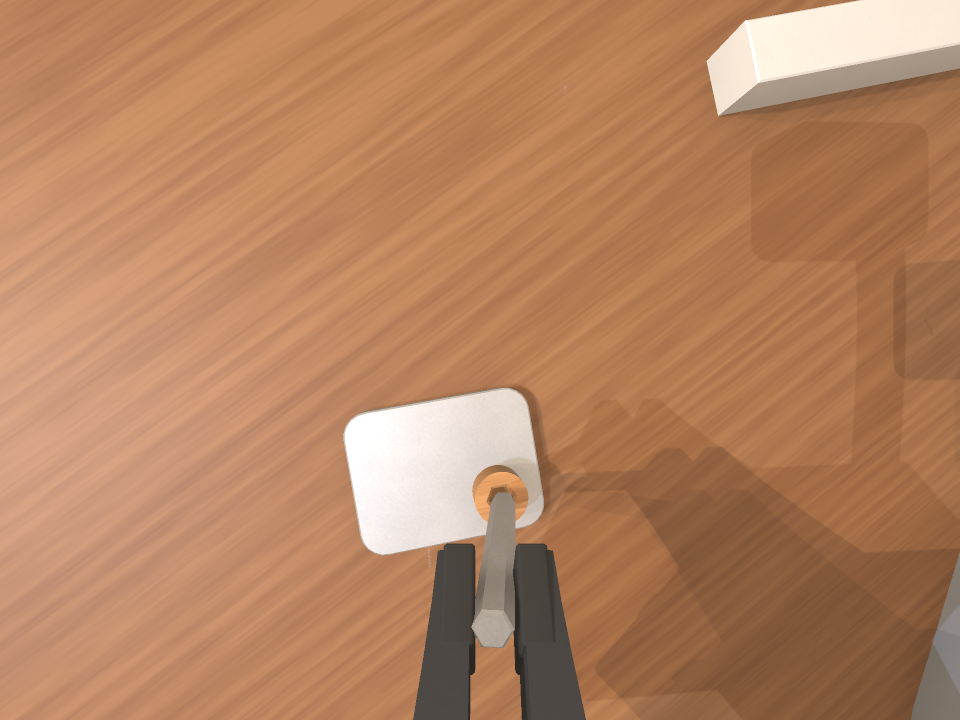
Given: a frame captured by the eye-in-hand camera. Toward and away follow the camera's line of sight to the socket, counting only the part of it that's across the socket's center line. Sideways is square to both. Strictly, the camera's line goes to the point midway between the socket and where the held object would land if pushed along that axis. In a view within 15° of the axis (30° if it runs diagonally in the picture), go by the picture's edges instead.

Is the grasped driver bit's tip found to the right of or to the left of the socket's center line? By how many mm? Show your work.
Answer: Leading end at (503, 502), socket at (501, 498)
Gap along the axis ≈ 4.3 mm
Pushed straight in, it lands at (501, 498)
Its miss has a component of 0.4 px left
Scale that way ≈ 3.02 px/mm
Offset = 0.4 / 3.02 = 0.1 mm
So: left, 0.1 mm
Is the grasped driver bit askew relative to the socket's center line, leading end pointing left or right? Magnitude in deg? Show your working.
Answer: Leading end at (503, 502)
50 mm back along its center line: (497, 570)
If it were straight, that would be at (535, 566)
The difference has a component of 35.7 px left
At about 4.45 px/mm, that's 35.7 / 4.45 = 8.0 mm
Its rear end leans asin(8.0 / 50) = 9° that way, so its leading end points right
So: right, 9°
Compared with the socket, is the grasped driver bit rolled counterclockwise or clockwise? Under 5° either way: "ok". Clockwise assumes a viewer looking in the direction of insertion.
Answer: clockwise
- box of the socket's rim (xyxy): [489, 487, 513, 510]
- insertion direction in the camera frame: [-0.10, -0.01, 0.99]
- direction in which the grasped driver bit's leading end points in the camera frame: [0.07, -0.03, 1.00]
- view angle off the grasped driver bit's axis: 17°
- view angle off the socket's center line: 18°
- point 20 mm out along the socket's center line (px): (511, 518)
